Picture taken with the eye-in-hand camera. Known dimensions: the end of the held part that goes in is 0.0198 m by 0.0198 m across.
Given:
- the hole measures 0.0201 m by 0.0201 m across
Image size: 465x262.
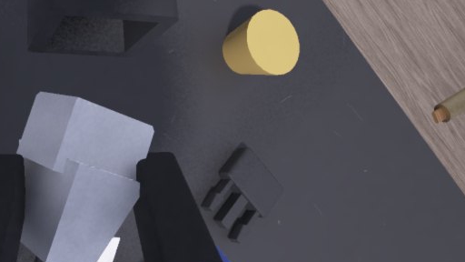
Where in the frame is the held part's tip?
(94, 108)

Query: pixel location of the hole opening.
(98, 36)

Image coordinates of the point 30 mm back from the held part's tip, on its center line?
(50, 242)

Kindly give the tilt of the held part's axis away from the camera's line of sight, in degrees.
85°

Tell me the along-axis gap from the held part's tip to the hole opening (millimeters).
15.2 mm

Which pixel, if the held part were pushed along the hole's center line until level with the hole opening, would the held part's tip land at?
(91, 42)

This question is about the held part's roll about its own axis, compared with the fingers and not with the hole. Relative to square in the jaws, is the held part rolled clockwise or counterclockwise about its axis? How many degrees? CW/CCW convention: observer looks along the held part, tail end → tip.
Clockwise, 29°

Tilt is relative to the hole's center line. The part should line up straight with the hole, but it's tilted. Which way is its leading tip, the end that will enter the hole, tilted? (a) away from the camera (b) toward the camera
b

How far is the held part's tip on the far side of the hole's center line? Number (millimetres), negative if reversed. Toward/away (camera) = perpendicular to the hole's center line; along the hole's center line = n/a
4.2

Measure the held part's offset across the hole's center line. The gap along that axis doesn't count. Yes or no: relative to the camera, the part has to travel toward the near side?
Yes

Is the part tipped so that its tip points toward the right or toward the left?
Its tip points toward the right.

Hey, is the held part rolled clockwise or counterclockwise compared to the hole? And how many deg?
Clockwise, 14°
